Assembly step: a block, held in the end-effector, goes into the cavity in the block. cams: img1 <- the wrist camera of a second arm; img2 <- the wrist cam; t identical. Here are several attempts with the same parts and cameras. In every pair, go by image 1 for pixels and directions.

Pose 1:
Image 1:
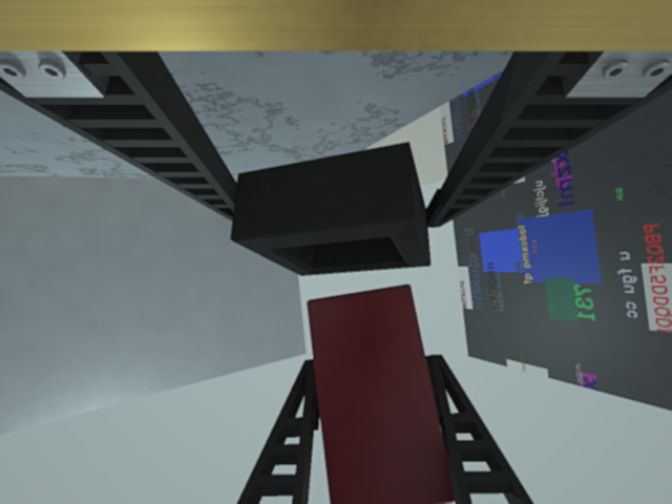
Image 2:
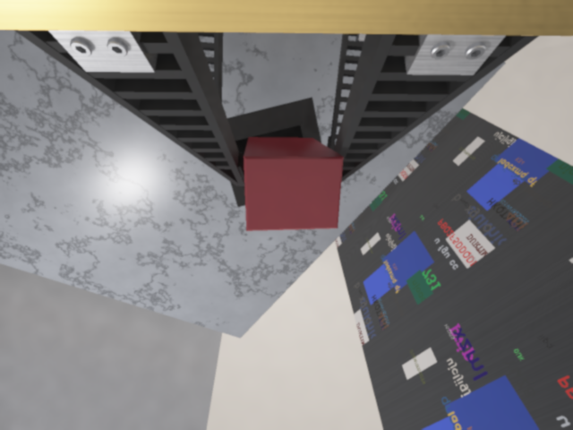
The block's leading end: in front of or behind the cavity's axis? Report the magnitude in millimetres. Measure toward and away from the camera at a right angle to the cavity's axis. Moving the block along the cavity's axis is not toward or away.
In front, 2 mm
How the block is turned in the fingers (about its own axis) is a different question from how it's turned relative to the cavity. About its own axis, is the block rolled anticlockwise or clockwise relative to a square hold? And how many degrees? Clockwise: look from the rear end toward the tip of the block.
Clockwise, 1°
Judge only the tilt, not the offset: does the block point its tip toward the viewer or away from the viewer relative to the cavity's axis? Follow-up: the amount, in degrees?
Toward, 2°
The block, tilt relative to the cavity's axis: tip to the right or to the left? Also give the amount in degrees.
Left, 9°
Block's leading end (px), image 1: (359, 296)
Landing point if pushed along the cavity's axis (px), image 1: (358, 256)

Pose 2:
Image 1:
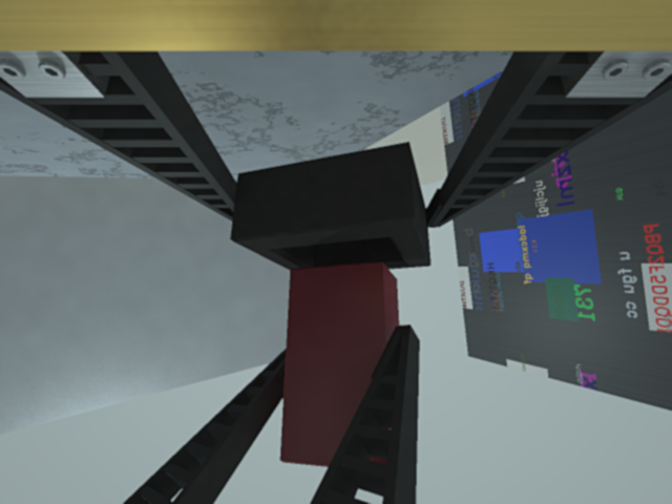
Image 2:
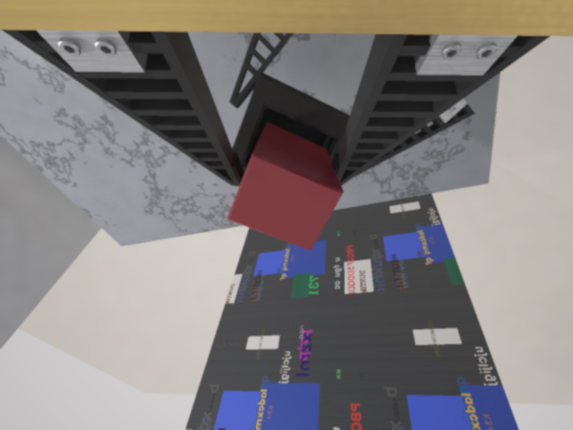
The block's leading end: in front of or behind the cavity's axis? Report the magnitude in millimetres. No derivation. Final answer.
Behind, 3 mm
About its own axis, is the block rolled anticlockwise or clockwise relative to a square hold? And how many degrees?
Clockwise, 24°
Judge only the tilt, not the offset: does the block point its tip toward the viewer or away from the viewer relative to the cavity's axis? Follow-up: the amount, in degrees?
0°
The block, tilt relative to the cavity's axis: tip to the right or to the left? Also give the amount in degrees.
0°
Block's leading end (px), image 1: (346, 272)
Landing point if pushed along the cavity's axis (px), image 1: (346, 259)

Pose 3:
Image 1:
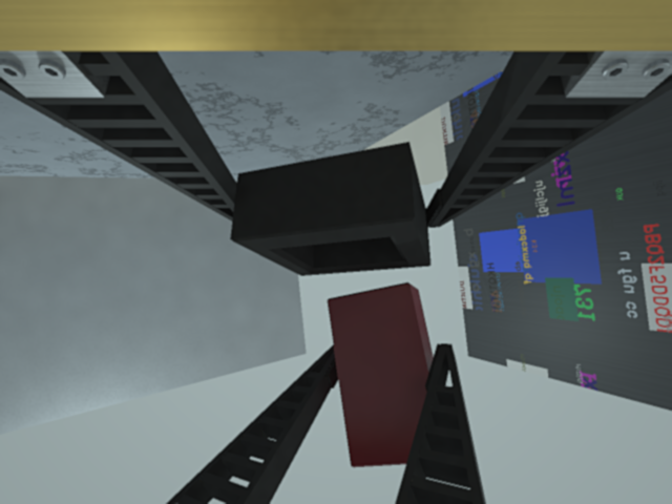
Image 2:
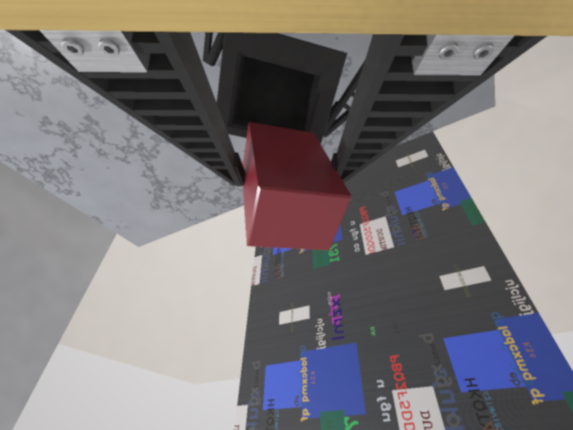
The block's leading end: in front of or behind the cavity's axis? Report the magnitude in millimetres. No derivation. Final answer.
Behind, 24 mm
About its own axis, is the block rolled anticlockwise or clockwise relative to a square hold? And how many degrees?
Clockwise, 13°
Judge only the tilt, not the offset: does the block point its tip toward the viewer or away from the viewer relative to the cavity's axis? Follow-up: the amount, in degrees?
Toward, 3°
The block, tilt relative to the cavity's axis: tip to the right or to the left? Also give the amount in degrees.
Left, 9°
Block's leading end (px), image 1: (374, 292)
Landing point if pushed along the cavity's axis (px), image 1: (374, 271)

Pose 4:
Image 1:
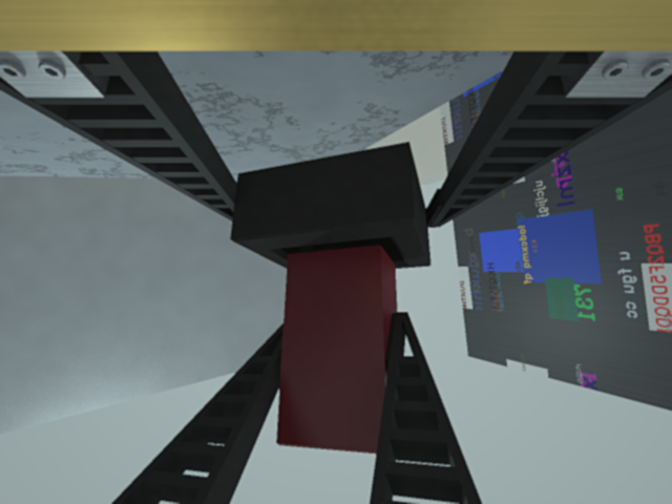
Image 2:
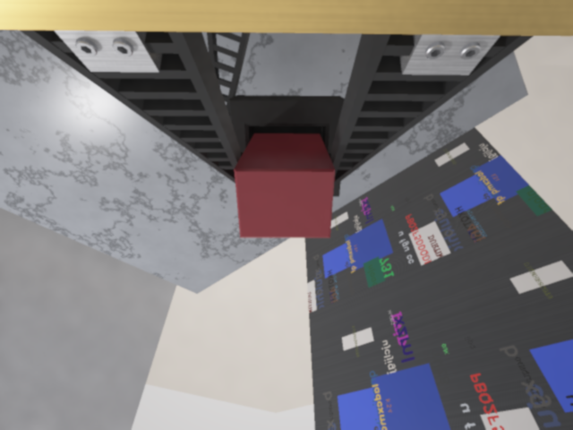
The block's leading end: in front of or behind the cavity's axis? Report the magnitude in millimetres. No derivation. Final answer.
0 mm
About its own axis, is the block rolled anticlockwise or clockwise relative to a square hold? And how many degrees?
0°
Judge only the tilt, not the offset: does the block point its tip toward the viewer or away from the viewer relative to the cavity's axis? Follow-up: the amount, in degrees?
0°
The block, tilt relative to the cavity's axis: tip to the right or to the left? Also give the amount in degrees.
0°
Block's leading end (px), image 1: (344, 258)
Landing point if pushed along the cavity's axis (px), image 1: (344, 258)

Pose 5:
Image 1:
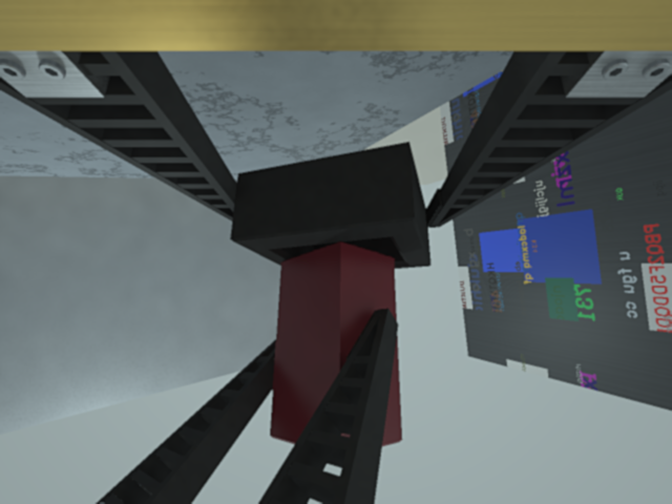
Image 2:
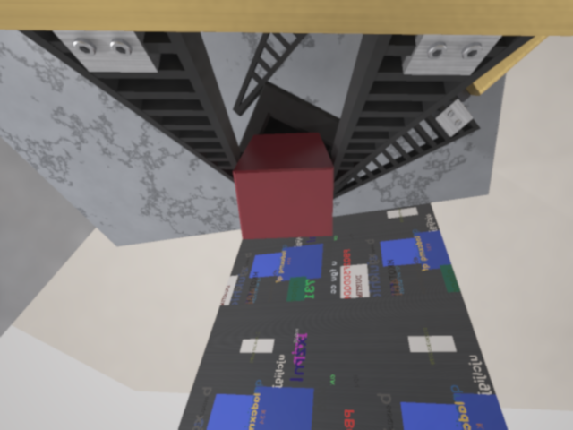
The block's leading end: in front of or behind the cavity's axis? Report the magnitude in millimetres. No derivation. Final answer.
0 mm
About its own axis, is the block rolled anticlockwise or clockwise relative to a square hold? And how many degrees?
Anticlockwise, 3°
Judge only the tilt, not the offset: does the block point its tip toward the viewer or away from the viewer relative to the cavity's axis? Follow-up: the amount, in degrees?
0°
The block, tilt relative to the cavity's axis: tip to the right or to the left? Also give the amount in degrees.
0°
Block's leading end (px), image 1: (336, 258)
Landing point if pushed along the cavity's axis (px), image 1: (336, 258)
